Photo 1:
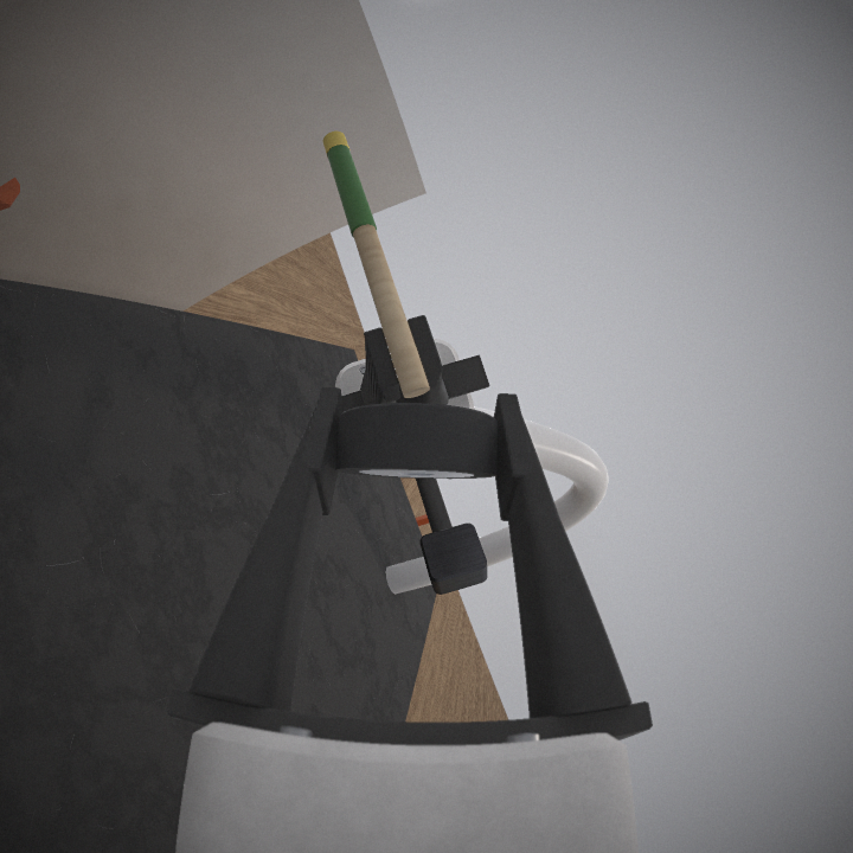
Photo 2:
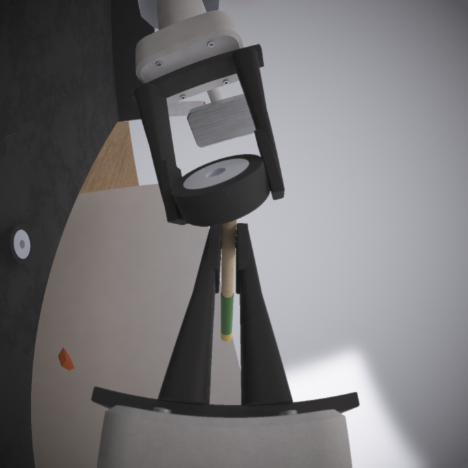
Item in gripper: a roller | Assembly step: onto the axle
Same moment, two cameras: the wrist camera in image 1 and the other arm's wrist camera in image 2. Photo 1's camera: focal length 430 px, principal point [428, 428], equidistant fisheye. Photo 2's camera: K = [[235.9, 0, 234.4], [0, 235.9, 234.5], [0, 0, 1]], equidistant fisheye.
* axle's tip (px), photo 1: [416, 392]
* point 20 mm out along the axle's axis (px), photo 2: [230, 178]
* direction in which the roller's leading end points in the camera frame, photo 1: [0.03, -0.99, 0.17]
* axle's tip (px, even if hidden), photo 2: [229, 212]
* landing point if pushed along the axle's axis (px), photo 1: [410, 396]
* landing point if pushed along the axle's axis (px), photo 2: [225, 213]
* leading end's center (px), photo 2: [226, 200]
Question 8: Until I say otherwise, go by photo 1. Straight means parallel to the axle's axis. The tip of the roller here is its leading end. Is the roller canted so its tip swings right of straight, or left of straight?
Right
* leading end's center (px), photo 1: [418, 420]
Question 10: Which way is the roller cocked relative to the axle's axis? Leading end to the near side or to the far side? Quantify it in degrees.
0.5° to the near side
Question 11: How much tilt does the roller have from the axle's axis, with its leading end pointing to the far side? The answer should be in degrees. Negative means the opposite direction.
-0.5
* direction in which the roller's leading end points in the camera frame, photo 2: [0.30, 0.79, 0.54]
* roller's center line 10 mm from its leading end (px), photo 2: [219, 184]
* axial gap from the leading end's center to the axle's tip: 8.0 mm
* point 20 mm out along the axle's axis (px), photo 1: [436, 454]
